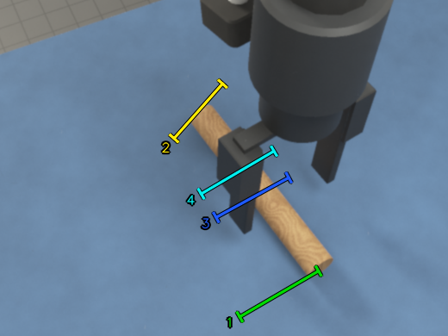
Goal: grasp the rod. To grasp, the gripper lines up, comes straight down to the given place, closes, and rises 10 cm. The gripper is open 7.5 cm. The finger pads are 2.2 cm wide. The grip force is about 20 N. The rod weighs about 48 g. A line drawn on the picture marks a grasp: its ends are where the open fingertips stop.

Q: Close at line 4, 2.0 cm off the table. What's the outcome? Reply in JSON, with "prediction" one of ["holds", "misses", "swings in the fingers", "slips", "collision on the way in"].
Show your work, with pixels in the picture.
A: Open fingertips: (201, 193) and (273, 151)
Way in: clear.
The fingers overlap it by 0.4 cm from their tips.
They meet a corner or a slope.
That's too steep for friction to hold.
Answer: {"prediction": "slips"}
